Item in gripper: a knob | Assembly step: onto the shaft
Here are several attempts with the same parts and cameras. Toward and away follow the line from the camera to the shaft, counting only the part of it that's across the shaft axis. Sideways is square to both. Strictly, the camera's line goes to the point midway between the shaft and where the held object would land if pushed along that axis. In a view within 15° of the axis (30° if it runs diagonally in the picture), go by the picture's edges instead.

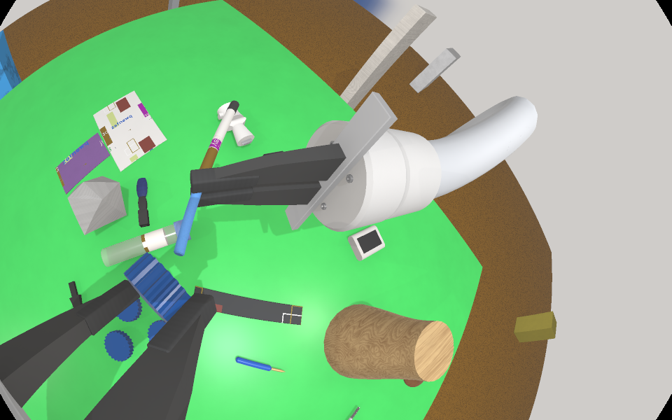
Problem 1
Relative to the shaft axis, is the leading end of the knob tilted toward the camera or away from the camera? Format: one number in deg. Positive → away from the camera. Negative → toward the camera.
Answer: 1.8
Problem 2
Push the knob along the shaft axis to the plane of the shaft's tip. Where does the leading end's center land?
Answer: [176, 255]
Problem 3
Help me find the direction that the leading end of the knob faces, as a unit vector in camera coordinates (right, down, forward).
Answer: [0.38, -0.54, 0.75]
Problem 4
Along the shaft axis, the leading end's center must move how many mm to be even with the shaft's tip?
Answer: 13 mm

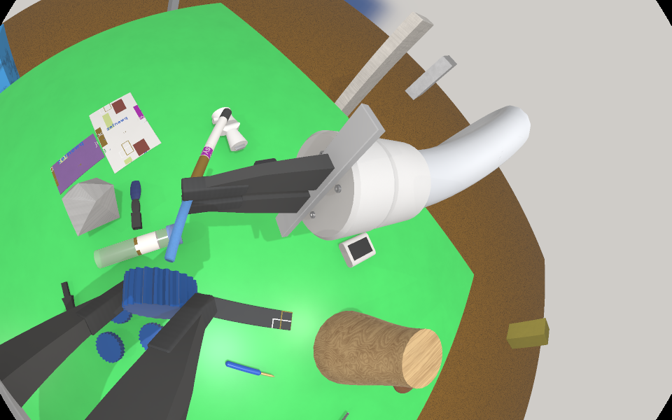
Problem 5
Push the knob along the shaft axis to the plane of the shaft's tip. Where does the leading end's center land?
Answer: [165, 259]
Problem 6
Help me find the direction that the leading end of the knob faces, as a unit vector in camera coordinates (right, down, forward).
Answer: [-0.24, -0.82, 0.51]
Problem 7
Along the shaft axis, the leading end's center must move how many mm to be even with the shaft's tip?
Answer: 10 mm

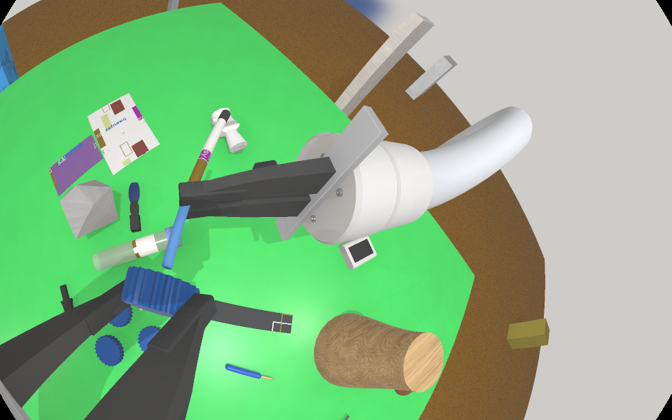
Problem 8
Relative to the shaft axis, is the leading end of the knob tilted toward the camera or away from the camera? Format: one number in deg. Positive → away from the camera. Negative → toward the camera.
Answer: 0.0
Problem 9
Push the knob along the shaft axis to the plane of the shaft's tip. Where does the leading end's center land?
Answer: [166, 267]
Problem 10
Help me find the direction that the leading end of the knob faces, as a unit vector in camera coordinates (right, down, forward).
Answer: [-0.02, -0.84, 0.54]
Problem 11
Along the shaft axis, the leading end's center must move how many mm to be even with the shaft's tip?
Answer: 6 mm

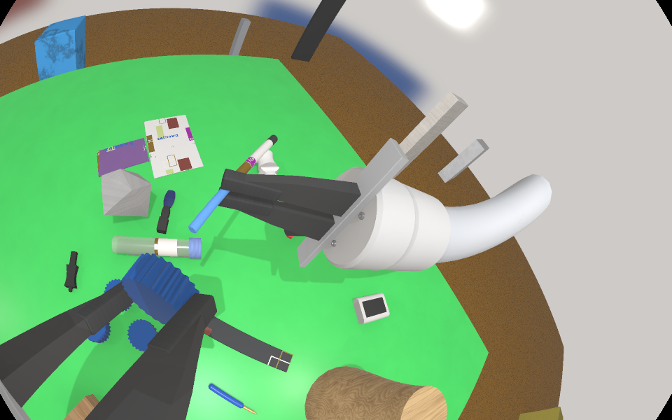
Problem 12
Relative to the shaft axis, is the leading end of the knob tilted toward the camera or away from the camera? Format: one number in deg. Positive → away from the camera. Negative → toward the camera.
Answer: 7.8
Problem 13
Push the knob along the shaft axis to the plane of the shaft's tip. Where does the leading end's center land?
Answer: [196, 240]
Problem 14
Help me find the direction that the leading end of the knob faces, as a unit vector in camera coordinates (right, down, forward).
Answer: [0.07, -0.54, 0.84]
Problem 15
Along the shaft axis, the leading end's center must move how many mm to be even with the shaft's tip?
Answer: 27 mm
